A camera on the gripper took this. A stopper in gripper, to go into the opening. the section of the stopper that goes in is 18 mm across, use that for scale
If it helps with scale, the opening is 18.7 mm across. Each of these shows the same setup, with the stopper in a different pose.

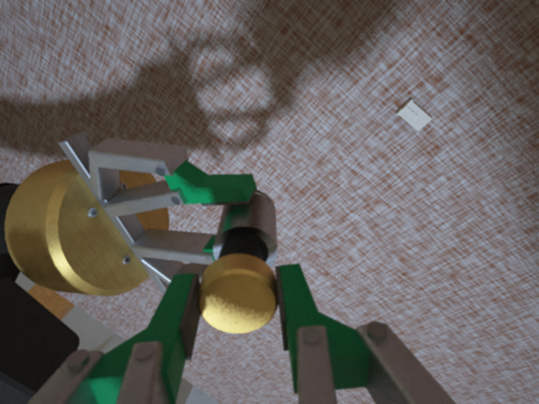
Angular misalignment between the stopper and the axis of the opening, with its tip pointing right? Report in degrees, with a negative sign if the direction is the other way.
-2

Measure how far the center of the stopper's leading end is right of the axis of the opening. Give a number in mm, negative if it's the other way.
-2

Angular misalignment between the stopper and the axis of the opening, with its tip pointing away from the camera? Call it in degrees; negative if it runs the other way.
7
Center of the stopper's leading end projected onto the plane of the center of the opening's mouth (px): (241, 250)
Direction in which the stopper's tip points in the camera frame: [-0.05, -0.39, 0.92]

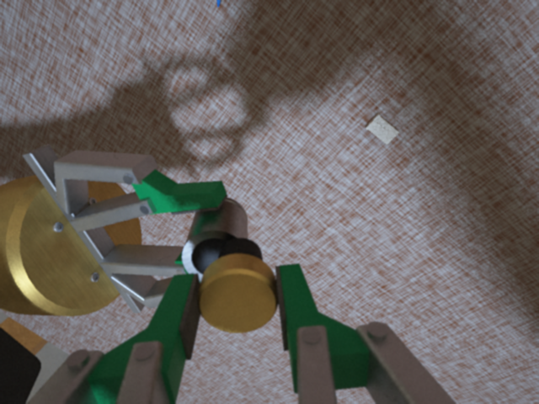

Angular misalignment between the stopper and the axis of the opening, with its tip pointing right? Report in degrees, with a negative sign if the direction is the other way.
1

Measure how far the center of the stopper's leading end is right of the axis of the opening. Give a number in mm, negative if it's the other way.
10

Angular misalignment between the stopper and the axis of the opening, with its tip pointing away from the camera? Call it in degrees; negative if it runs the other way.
2
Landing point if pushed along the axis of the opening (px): (240, 254)
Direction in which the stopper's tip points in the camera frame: [-0.05, -0.39, 0.92]
